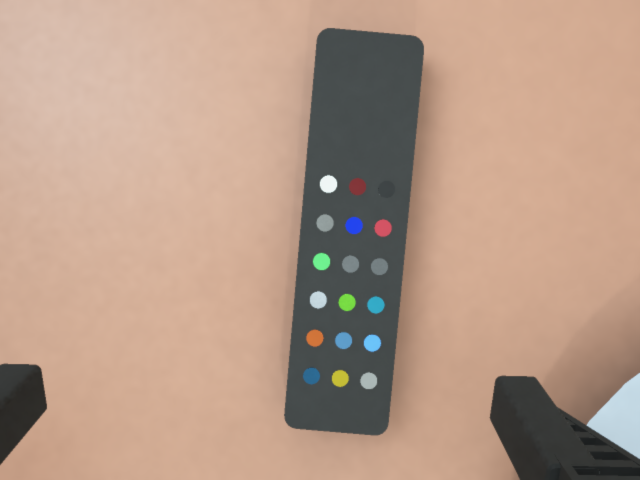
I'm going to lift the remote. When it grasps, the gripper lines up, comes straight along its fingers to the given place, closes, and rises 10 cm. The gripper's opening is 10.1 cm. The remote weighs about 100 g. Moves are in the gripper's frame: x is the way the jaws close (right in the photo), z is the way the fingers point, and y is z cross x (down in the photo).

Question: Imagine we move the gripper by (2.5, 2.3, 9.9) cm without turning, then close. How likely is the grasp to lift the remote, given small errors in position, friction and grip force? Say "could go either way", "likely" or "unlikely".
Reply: likely

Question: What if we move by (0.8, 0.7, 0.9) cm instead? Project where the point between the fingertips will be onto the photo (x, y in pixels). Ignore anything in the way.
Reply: (305, 398)

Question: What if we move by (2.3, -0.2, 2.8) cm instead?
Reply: (360, 329)

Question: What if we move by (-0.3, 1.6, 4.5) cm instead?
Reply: (272, 352)

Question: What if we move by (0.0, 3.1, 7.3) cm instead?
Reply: (288, 350)

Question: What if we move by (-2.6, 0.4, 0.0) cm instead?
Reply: (154, 406)

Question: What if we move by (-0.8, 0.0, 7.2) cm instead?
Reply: (265, 276)

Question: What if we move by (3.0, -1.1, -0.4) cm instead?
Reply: (406, 359)
